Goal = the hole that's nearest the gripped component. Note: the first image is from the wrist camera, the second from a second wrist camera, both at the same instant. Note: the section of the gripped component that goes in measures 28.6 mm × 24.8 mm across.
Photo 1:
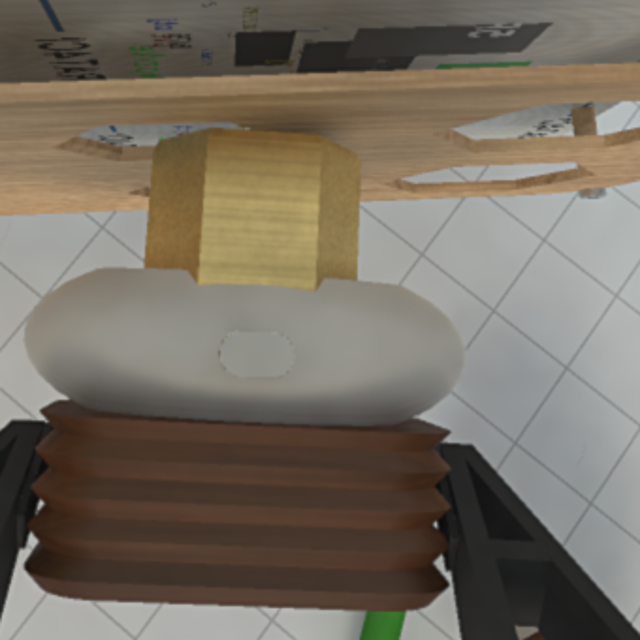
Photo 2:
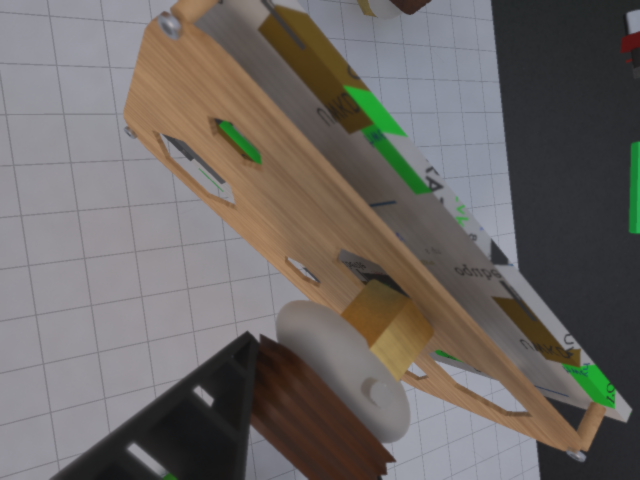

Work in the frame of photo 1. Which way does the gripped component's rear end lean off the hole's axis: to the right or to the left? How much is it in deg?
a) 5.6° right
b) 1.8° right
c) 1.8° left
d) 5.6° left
d
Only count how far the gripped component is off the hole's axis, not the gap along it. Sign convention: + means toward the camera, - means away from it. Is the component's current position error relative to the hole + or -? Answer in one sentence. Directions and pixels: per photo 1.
The error is +.
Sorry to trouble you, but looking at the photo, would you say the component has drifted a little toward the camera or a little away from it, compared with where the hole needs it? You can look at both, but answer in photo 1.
toward
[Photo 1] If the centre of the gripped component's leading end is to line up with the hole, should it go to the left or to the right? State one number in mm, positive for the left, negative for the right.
12
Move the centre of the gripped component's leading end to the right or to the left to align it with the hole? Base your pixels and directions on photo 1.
Left
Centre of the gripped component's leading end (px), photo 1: [258, 146]
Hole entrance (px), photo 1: [168, 143]
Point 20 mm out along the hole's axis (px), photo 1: [171, 288]
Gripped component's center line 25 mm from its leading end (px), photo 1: [247, 333]
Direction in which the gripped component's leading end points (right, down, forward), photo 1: [0.05, -0.97, 0.24]
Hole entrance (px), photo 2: [370, 280]
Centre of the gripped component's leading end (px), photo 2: [397, 309]
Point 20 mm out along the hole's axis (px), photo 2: [333, 330]
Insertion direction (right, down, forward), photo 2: [0.59, -0.74, 0.31]
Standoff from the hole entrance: 1 mm
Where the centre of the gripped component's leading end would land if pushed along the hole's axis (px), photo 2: [400, 305]
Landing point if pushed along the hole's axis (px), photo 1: [257, 136]
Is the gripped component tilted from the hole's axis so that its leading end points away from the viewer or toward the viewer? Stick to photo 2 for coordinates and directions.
Away
